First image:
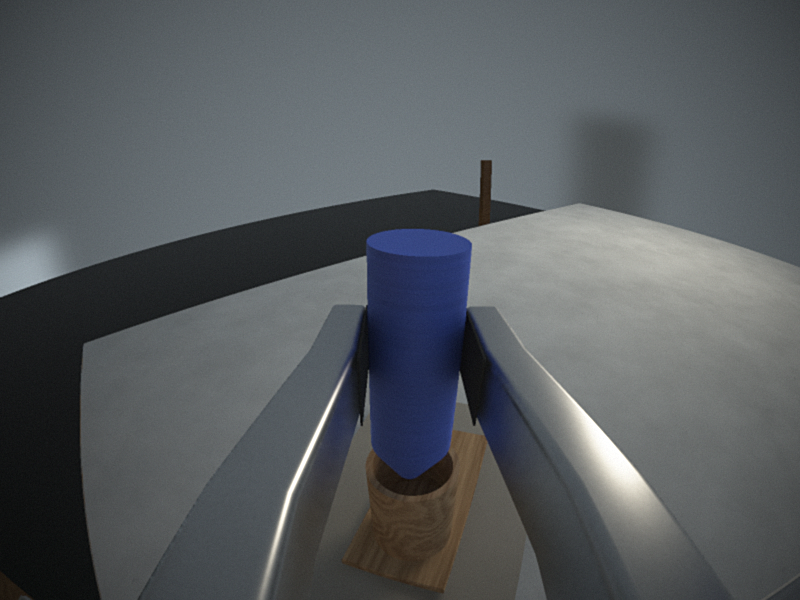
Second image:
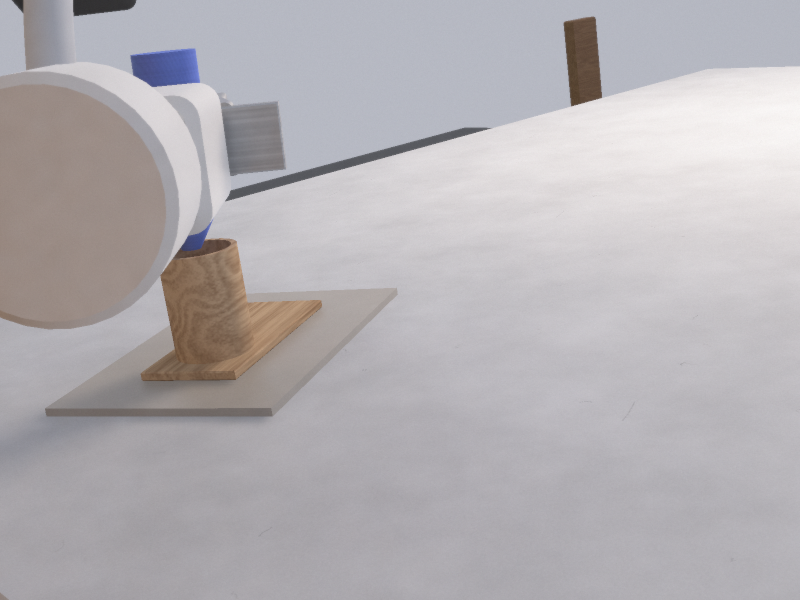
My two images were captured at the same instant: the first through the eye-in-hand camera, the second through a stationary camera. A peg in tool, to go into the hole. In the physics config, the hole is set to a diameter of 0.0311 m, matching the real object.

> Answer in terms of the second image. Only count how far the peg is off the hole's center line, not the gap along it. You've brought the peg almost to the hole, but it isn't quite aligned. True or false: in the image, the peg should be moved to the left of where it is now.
False
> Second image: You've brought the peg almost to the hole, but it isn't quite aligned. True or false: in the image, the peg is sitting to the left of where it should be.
True
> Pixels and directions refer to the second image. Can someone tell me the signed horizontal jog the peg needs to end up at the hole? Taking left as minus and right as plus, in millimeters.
+2.2 mm
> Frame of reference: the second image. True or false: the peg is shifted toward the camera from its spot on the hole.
True
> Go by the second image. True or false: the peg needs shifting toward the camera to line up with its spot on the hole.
False
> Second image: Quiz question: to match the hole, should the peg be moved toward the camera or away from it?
Away from it
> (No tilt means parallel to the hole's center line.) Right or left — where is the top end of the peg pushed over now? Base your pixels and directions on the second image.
It is pushed over to the right.
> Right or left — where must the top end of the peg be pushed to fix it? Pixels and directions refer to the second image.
It must be pushed to the left.
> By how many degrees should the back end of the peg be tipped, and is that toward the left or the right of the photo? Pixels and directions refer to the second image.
2°, toward the left.
